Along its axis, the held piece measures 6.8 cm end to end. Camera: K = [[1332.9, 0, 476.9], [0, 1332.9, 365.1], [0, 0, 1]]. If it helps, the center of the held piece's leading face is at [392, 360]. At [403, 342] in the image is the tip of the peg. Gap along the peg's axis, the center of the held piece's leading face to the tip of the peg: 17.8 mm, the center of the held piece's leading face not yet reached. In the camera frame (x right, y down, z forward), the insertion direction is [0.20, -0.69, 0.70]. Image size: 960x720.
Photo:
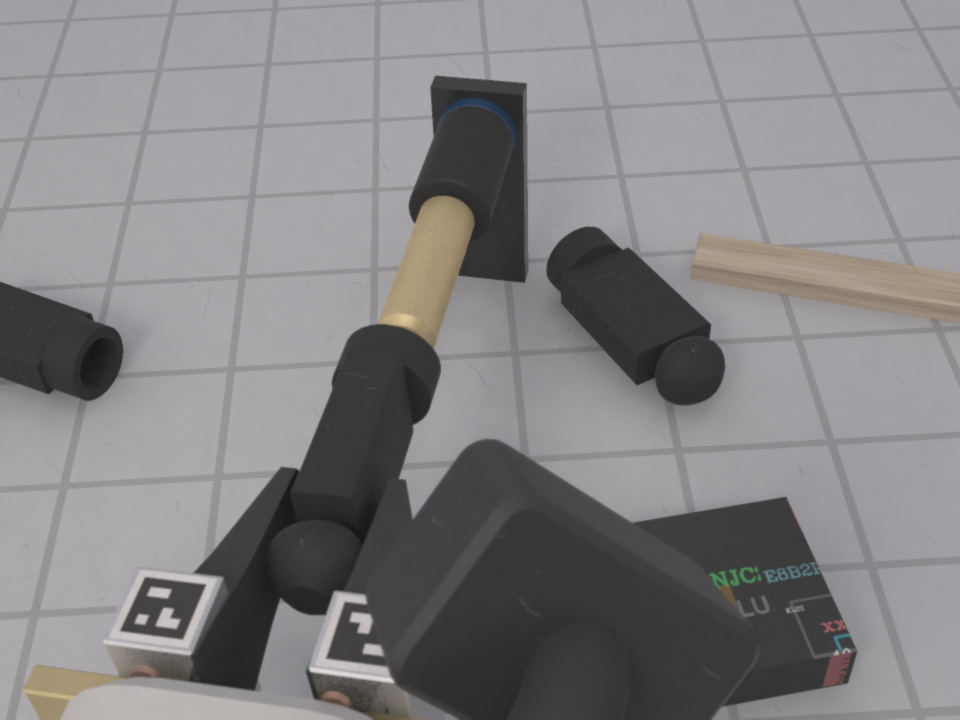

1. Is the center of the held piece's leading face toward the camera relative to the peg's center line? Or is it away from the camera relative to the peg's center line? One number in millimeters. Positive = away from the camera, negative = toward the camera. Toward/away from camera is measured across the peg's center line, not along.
-12

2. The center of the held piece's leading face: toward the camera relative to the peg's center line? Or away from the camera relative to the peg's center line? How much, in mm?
Toward, 12 mm

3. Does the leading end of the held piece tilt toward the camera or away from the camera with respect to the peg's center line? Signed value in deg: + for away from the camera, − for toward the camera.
0

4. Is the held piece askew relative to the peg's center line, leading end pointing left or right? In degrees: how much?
0°

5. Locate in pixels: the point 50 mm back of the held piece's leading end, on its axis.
[332, 529]

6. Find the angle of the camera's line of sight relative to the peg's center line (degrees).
46°

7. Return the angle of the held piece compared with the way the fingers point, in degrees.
0°

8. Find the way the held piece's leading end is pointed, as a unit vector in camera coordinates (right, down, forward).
[0.20, -0.69, 0.70]

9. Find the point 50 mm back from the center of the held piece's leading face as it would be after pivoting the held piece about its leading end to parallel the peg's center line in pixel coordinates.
[332, 529]

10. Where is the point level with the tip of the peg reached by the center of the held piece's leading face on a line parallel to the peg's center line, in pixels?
[410, 308]

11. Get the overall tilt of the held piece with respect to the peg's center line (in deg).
0°

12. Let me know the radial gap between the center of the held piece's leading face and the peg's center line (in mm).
12 mm
